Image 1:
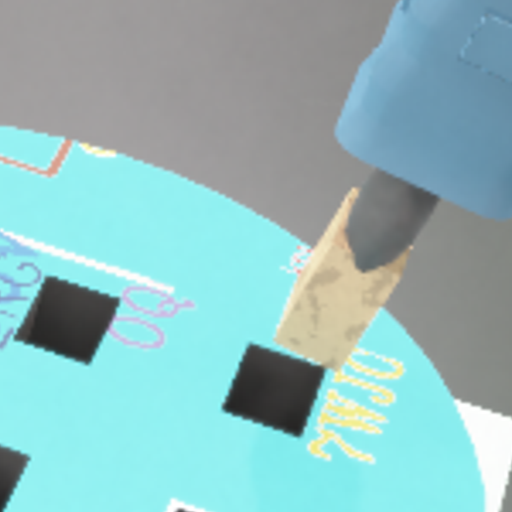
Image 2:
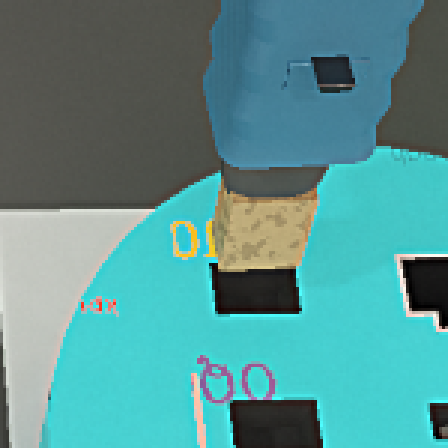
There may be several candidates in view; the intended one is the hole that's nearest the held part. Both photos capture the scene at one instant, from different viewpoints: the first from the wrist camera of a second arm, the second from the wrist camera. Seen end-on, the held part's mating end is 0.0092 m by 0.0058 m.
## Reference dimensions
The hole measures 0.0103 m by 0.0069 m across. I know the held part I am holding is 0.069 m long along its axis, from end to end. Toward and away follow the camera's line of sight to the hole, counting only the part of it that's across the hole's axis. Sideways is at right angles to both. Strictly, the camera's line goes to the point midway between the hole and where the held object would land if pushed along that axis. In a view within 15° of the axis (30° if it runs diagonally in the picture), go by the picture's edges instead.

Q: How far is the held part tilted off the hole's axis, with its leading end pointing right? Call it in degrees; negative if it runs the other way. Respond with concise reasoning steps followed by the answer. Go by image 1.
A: Leading end at (314, 329)
20 mm back along its center line: (436, 136)
If it were straight, that would be at (393, 127)
The difference has a component of 43.4 px right
At about 13.68 px/mm, that's 43.4 / 13.68 = 3.2 mm
Its back end leans asin(3.2 / 20) = 9° that way, so its leading end points left
So: -9
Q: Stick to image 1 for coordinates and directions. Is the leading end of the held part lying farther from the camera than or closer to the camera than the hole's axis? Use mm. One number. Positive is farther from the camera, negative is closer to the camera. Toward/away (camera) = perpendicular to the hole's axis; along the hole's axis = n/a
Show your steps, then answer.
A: Image 1: leading end at (314, 329), hole at (274, 389)
Image 2: leading end at (254, 250), hole at (255, 287)
Let g be the gap along the axis, d the offset away from image 1's camera, and s the offset to the right in image 1
s ≈ 1.3 mm
In image 1 it looks 5.6 mm out along the axis: 0.79 g + 0.61 d = 5.6
In image 2 it looks -1.9 mm across the axis (right is positive): -0.88 d - 0.48 s = -1.9
Solving: g = 6.0 mm, d = 1.4 mm
So: 1.4
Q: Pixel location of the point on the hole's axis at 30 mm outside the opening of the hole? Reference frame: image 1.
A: (390, 87)
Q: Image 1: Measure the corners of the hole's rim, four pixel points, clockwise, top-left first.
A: (248, 341), (328, 367), (301, 439), (219, 411)
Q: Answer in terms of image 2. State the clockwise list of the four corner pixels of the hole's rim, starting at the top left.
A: (209, 263), (293, 261), (302, 312), (216, 314)
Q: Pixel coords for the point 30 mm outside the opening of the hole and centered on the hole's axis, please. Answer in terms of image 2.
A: (330, 122)
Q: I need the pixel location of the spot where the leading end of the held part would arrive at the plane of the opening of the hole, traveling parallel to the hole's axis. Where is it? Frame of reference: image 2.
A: (242, 278)
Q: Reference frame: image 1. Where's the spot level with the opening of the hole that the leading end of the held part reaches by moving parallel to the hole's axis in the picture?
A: (293, 384)
